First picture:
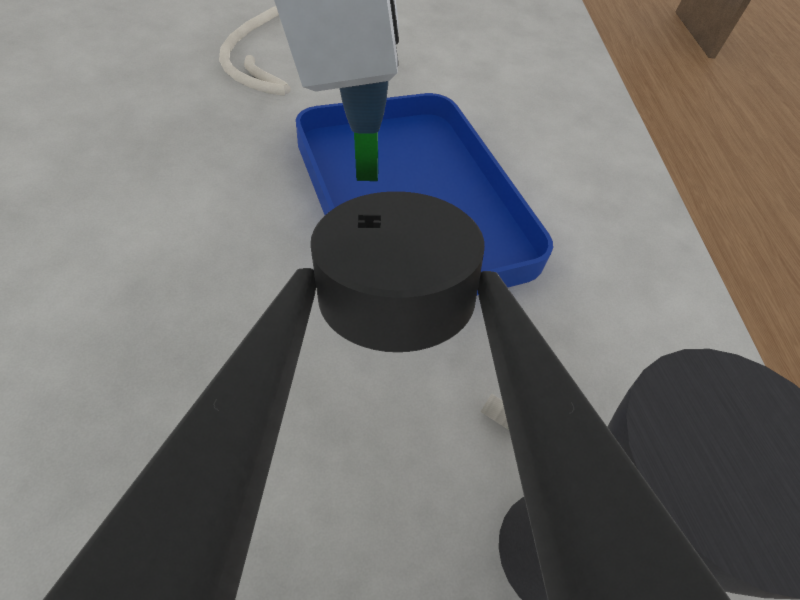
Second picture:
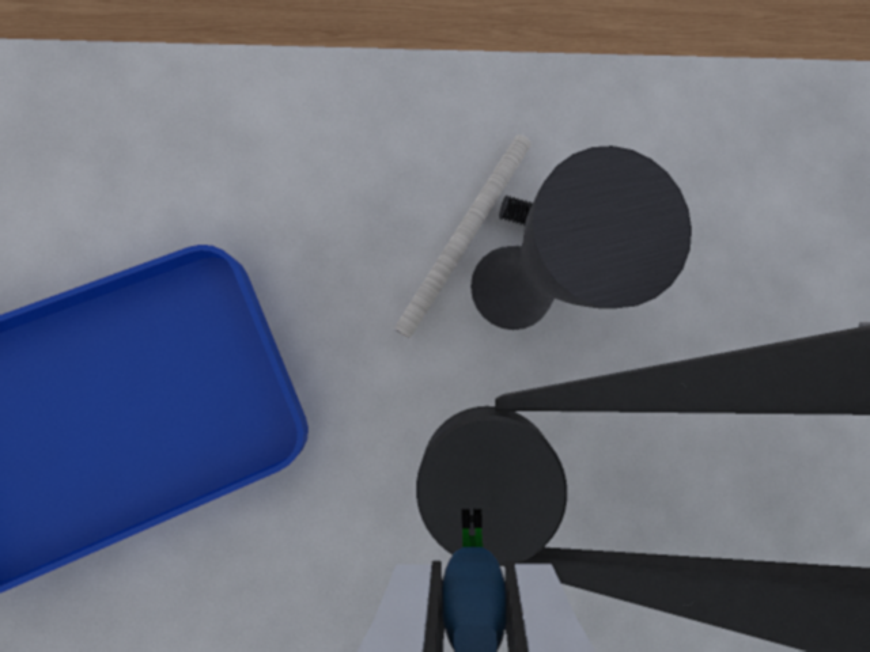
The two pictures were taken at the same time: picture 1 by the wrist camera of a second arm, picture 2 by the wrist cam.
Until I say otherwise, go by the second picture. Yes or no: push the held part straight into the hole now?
Yes. It's lined up and straight, so slide it straight in.

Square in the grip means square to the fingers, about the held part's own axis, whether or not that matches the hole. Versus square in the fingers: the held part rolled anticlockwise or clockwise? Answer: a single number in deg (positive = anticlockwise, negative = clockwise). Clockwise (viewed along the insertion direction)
0
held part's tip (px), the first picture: (367, 176)
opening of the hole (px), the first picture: (369, 221)
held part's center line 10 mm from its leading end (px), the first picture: (365, 126)
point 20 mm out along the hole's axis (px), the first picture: (366, 129)
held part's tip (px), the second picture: (472, 538)
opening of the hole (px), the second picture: (471, 519)
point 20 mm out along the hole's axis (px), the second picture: (472, 558)
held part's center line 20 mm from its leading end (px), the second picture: (473, 586)
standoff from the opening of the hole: 10.5 mm
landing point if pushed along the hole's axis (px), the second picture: (471, 519)
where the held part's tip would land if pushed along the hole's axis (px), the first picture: (369, 221)
